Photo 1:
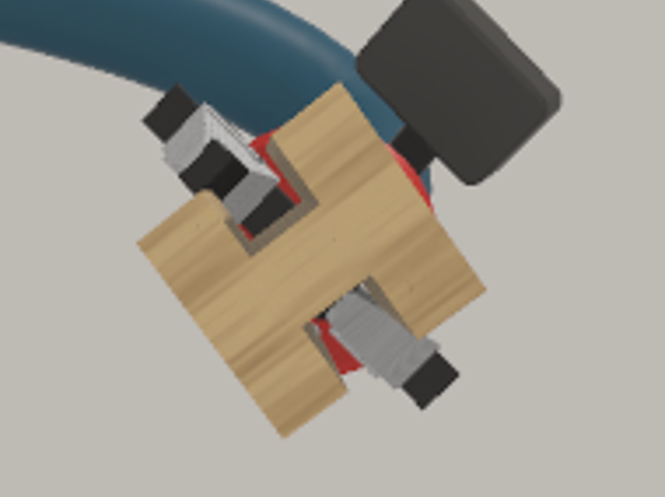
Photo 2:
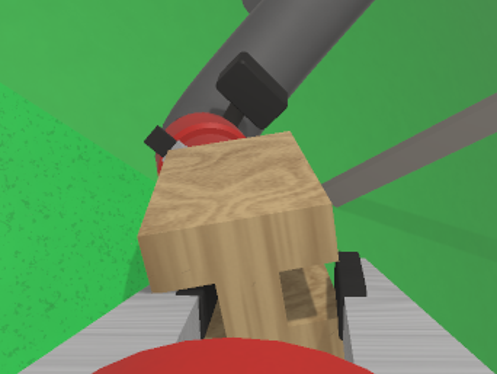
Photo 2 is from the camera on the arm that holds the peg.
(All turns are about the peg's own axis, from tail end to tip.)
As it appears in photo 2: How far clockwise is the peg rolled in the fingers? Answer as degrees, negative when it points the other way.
-8
